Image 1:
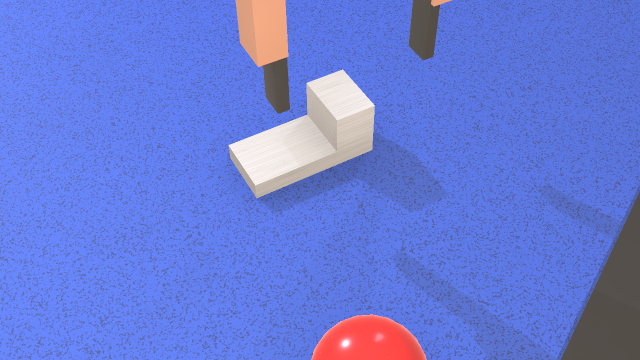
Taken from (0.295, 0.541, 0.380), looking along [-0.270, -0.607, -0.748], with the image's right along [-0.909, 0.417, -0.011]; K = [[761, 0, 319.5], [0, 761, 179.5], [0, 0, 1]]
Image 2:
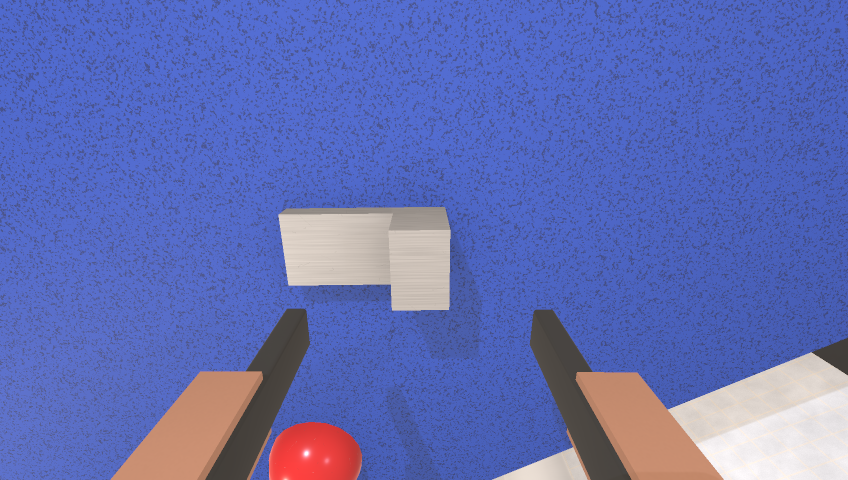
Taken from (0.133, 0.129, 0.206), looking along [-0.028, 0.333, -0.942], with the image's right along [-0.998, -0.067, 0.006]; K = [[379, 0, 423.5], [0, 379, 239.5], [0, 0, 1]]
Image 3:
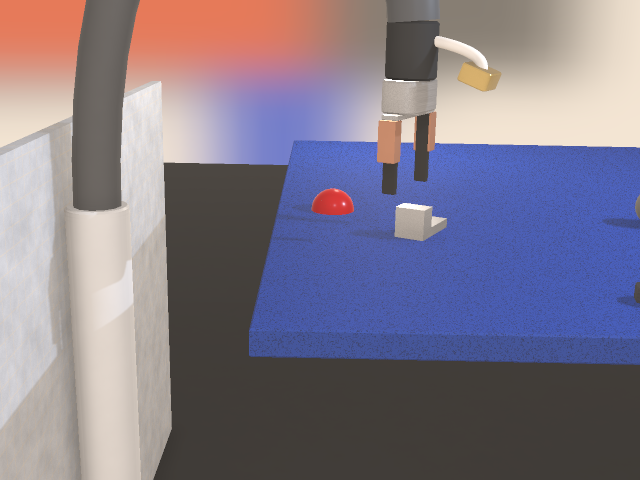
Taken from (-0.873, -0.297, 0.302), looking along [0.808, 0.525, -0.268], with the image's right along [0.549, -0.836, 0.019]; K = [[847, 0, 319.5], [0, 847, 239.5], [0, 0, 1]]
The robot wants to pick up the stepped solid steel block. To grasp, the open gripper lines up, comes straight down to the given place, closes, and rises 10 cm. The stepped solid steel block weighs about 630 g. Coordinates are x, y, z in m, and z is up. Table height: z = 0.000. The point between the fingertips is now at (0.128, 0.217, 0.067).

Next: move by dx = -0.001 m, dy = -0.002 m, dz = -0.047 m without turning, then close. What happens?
It's held firmly, and lifts cleanly.
